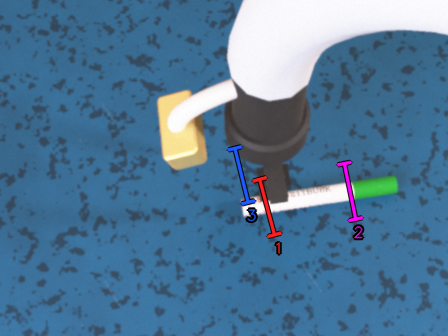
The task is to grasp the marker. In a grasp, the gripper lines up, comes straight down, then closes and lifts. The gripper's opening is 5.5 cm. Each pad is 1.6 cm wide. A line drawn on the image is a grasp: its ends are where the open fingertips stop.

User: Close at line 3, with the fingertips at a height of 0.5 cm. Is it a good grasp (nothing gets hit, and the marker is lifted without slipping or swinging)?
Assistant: No.
